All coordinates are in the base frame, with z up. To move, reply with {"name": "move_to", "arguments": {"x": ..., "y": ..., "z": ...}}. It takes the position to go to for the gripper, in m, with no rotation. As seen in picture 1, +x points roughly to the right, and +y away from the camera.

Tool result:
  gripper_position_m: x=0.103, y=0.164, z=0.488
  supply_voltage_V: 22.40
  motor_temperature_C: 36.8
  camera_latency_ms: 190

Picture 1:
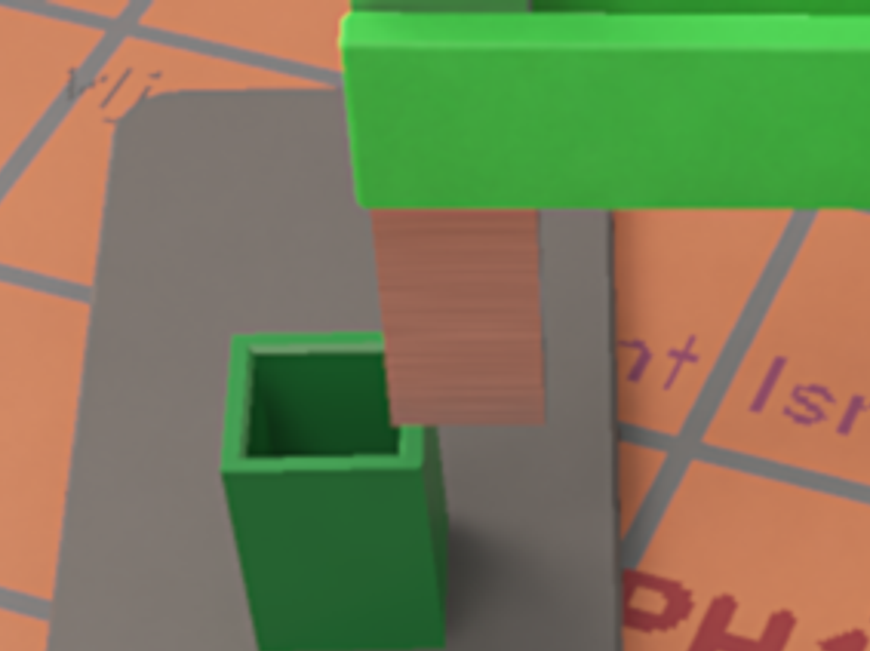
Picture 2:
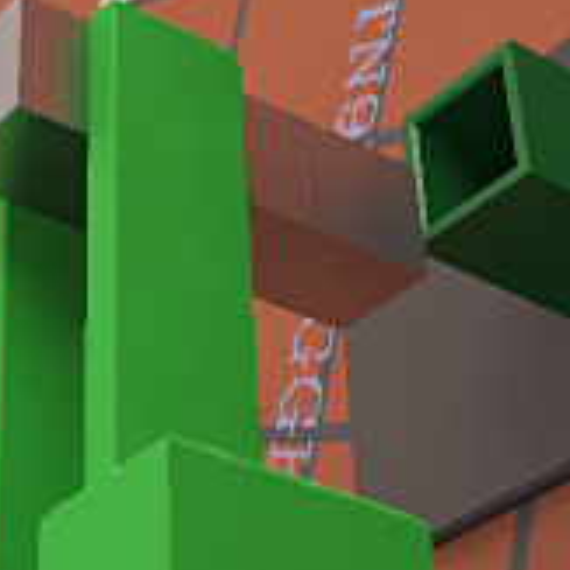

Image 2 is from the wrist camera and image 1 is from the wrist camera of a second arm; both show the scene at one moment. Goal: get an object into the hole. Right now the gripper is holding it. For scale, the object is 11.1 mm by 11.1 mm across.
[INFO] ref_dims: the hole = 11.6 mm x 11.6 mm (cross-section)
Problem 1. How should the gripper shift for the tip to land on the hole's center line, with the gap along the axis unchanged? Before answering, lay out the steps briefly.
Now at x=0.103, y=0.164, z=0.488
Move by x=-0.012, y=0.005, z=0.000
x: 0.103 - 0.012 = 0.091
y: 0.164 + 0.005 = 0.169
z: 0.488 + 0.000 = 0.488
Answer: {"name": "move_to", "arguments": {"x": 0.091, "y": 0.169, "z": 0.488}}
